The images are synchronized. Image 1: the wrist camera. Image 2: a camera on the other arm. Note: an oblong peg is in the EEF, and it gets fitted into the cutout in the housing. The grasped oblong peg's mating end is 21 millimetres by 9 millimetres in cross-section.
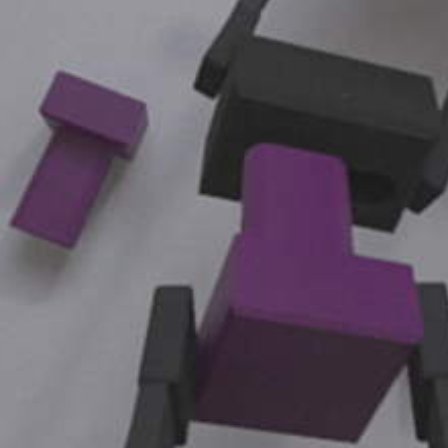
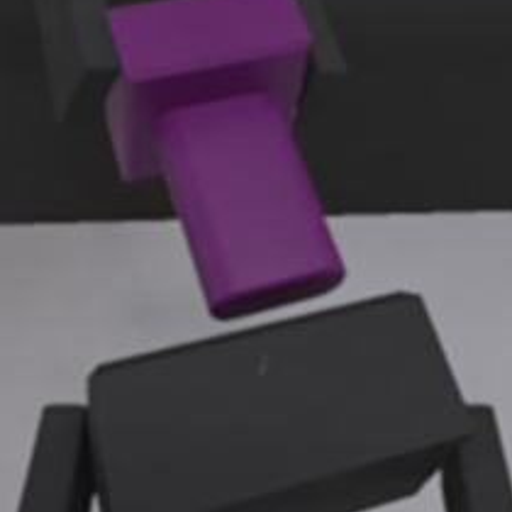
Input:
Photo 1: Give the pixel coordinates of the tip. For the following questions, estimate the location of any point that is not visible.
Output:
(295, 164)
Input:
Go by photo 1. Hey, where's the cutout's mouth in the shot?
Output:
(346, 187)
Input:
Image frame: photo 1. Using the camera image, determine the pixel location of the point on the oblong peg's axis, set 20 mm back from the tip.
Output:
(297, 244)
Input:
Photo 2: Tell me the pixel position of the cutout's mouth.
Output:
(192, 384)
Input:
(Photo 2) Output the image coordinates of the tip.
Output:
(280, 296)
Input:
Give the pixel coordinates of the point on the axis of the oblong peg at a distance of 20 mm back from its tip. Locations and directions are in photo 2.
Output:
(237, 179)
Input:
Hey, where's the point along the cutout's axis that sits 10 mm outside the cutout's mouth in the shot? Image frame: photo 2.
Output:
(175, 318)
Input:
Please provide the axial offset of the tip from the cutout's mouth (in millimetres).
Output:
6.2
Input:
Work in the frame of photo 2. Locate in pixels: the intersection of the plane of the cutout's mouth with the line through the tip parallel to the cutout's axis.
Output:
(293, 338)
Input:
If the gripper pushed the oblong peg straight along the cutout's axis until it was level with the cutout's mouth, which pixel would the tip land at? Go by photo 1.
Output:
(295, 143)
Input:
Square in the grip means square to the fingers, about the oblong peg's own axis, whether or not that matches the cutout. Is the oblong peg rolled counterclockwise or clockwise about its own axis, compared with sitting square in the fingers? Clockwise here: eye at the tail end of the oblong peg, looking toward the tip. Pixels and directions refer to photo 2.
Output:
Clockwise
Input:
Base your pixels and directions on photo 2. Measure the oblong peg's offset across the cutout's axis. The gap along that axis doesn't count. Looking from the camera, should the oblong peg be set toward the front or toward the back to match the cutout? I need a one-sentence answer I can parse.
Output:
It should be set toward the back.
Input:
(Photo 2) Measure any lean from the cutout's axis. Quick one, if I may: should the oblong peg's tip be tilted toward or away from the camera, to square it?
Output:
Away
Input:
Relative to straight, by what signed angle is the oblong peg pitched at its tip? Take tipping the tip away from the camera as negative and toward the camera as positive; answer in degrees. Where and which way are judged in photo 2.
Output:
+2°
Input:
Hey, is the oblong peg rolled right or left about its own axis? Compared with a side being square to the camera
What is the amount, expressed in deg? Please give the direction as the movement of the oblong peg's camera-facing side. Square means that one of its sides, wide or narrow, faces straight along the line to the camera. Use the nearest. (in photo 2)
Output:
15 degrees right
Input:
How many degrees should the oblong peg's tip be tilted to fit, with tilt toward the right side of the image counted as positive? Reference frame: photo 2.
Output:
-2°
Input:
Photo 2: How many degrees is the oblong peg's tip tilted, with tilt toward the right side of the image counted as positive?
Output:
2°
